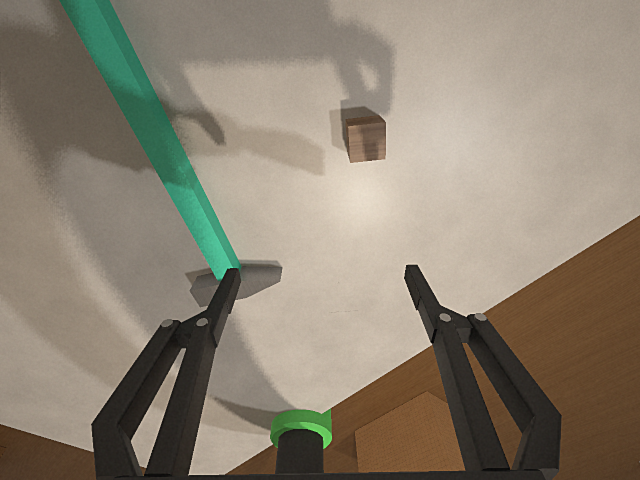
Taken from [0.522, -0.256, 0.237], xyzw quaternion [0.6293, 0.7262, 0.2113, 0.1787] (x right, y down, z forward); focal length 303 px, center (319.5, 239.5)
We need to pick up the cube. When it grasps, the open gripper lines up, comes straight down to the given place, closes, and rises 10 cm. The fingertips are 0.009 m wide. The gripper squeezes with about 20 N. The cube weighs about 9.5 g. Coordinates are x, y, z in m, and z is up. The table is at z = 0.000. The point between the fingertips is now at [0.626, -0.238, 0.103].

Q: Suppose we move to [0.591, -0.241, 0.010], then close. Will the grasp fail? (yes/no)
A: yes

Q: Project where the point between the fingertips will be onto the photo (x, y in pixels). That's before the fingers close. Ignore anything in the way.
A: [323, 159]

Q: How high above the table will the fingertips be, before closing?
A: 0.010 m

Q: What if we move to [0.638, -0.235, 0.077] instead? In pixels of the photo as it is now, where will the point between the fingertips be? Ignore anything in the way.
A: [323, 262]

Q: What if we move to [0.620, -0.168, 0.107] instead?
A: [449, 282]

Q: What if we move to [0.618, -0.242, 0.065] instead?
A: [317, 225]

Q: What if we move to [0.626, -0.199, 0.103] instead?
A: [390, 280]

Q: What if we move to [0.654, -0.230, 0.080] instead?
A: [327, 285]

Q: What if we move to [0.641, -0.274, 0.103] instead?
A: [256, 286]

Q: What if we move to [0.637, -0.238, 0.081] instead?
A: [319, 264]
